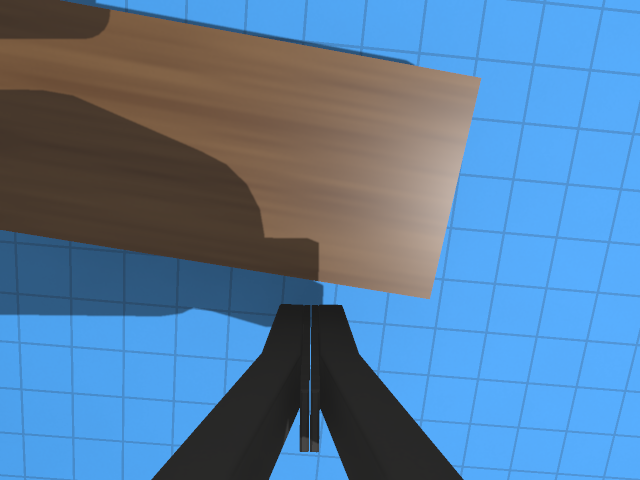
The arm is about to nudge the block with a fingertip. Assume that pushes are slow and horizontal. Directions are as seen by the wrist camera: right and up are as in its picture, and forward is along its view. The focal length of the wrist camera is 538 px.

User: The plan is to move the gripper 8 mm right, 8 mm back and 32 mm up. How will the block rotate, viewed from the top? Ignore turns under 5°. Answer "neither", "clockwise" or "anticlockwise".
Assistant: anticlockwise

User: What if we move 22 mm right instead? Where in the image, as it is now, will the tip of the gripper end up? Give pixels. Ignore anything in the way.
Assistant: (398, 327)

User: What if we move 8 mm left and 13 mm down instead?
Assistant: (281, 377)
